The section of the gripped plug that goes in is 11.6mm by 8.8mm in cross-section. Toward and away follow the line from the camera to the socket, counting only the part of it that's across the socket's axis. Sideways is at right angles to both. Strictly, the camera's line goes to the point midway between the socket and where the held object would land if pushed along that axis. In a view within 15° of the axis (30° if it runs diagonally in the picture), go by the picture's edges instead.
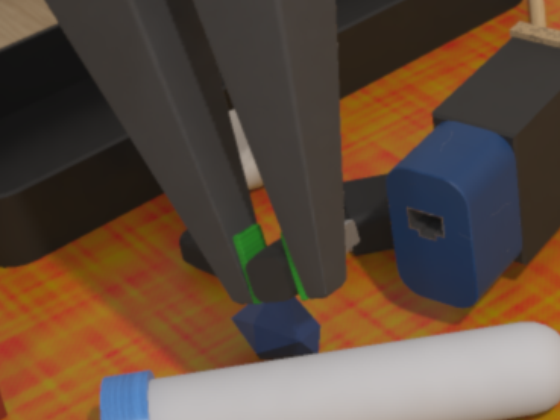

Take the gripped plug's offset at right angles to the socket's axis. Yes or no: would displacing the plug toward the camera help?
No

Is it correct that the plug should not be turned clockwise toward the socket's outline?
No

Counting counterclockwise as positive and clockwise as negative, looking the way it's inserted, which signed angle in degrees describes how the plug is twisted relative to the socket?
19°

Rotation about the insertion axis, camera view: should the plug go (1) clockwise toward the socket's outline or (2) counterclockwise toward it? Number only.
1

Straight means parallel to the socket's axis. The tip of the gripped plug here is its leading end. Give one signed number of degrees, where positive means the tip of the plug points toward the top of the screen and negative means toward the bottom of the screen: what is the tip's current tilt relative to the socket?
-6

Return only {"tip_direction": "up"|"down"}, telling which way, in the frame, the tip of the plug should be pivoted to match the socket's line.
{"tip_direction": "up"}

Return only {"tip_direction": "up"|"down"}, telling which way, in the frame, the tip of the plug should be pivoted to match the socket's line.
{"tip_direction": "up"}

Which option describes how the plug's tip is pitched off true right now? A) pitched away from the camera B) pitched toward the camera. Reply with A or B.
A

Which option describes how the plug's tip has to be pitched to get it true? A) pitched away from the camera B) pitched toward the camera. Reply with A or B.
B

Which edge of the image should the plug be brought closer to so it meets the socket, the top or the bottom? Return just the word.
bottom

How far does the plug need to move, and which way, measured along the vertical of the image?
15.6 mm toward the bottom

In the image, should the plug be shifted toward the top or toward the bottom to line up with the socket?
Toward the bottom
